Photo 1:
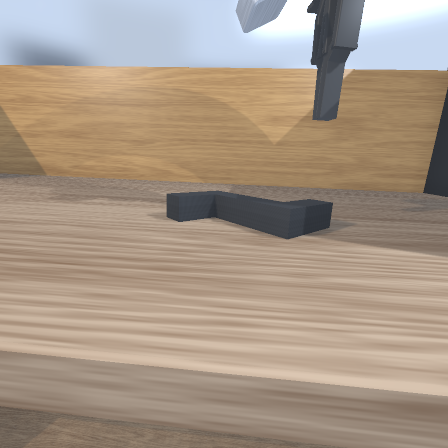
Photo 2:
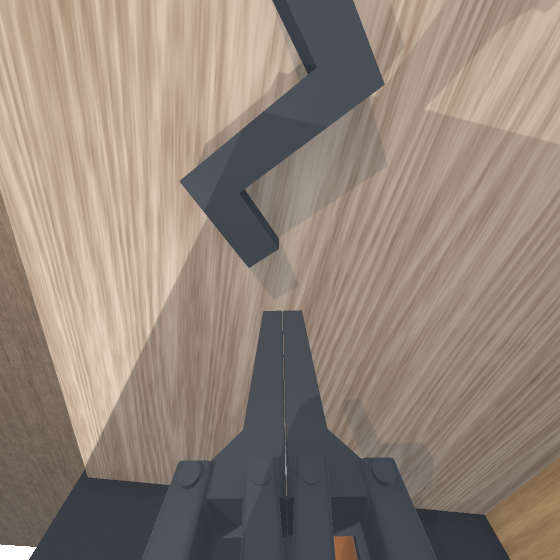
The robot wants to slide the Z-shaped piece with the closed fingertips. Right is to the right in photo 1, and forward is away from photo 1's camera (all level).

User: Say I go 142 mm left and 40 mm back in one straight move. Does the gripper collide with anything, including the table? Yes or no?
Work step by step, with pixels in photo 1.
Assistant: Path of the gripper's tip: [324, 119] to [190, 105]
Height above the table: 117 mm to 117 mm
Nothing is in the way.
Answer: No
